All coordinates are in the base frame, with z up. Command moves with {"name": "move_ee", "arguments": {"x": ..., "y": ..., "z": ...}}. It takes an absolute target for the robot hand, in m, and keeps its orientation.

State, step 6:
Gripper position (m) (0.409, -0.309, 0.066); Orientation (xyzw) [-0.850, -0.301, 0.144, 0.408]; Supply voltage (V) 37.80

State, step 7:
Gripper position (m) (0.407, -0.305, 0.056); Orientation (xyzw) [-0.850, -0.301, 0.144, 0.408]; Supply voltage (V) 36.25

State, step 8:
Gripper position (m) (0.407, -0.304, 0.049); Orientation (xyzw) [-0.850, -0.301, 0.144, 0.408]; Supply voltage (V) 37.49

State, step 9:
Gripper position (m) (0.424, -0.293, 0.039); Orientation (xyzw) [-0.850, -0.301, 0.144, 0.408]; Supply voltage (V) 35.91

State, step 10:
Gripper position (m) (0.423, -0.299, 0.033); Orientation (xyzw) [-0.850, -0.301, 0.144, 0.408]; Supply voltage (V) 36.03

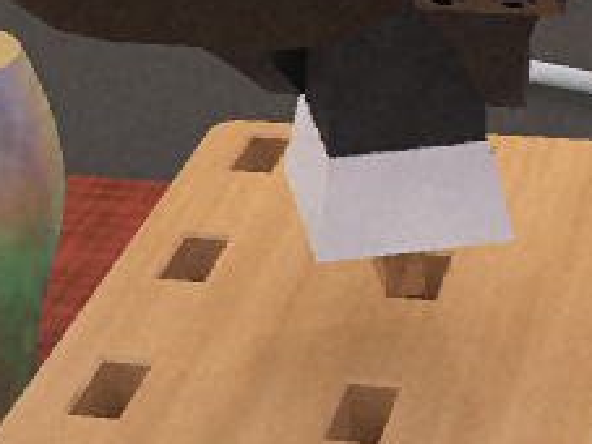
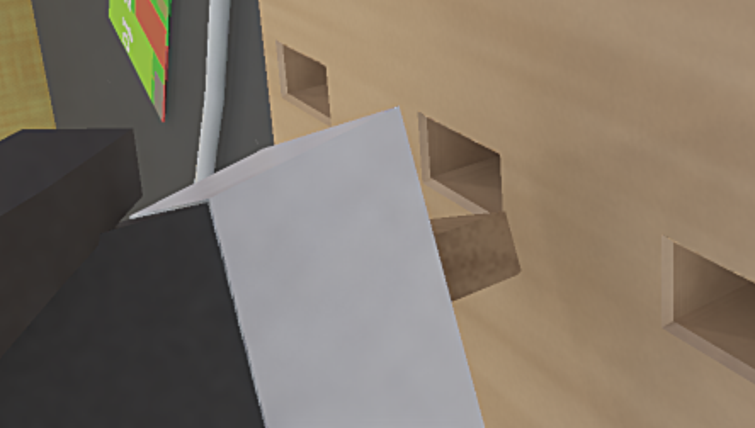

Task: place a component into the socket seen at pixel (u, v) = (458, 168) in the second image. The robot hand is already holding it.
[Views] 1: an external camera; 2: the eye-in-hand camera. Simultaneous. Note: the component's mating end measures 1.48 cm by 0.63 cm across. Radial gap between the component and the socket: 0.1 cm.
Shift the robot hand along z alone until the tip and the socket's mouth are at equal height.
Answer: {"name": "move_ee", "arguments": {"x": 0.423, "y": -0.299, "z": 0.024}}
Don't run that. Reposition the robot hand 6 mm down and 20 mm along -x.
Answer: {"name": "move_ee", "arguments": {"x": 0.403, "y": -0.299, "z": 0.027}}
